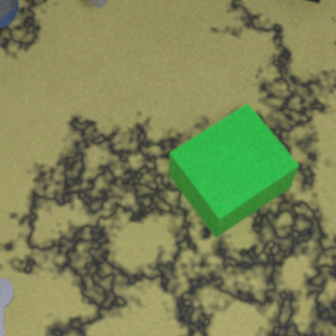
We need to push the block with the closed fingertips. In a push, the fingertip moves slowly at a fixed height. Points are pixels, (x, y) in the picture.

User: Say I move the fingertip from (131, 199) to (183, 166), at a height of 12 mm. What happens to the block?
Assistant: It slides, and turns clockwise by about 15° (seen from above).
